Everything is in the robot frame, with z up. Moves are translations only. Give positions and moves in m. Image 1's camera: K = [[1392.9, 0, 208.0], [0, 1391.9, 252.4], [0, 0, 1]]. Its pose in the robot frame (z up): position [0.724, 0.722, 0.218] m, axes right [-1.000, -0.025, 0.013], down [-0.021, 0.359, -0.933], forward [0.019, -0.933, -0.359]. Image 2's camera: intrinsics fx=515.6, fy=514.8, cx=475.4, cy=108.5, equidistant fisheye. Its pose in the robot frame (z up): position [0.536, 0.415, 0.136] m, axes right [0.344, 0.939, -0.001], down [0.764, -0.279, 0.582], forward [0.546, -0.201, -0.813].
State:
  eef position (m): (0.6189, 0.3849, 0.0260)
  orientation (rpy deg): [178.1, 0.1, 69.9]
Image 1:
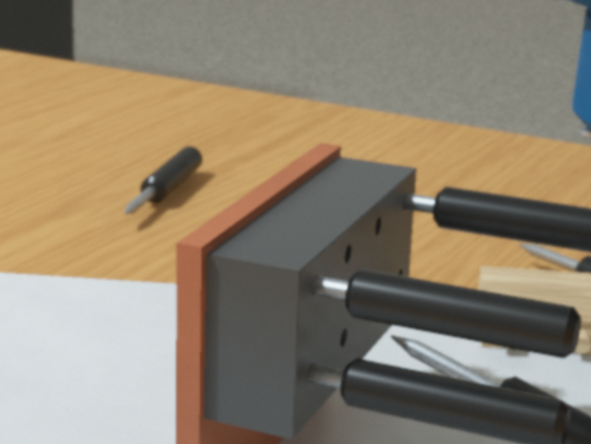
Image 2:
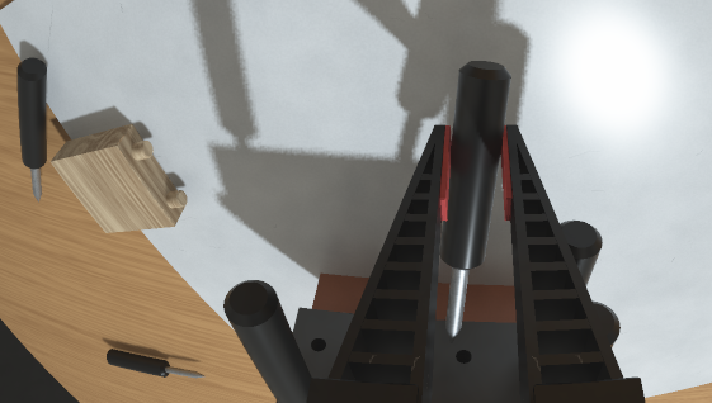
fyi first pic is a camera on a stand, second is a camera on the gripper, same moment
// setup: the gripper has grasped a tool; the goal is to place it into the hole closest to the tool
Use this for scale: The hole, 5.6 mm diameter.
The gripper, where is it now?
(0.6189, 0.3849, 0.0260)
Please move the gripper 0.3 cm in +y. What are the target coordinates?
(0.6189, 0.3879, 0.0260)
